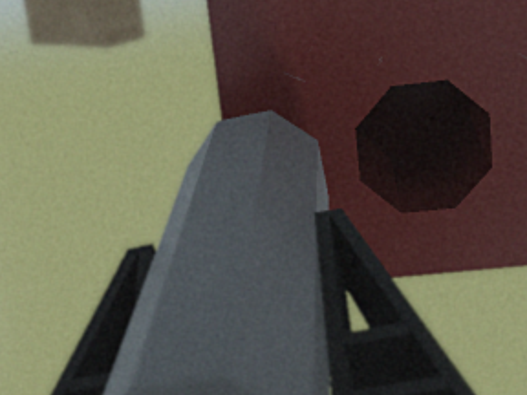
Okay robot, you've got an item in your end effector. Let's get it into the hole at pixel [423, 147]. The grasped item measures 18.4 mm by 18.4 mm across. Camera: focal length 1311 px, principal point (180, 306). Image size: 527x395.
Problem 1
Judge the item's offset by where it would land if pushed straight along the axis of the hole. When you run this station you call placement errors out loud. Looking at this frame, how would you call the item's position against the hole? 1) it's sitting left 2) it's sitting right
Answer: 1

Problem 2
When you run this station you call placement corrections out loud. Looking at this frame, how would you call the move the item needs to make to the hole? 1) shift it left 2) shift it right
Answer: 2

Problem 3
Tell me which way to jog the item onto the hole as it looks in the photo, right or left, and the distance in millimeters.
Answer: Right, 23 millimeters

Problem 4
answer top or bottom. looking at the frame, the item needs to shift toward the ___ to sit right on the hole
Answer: top
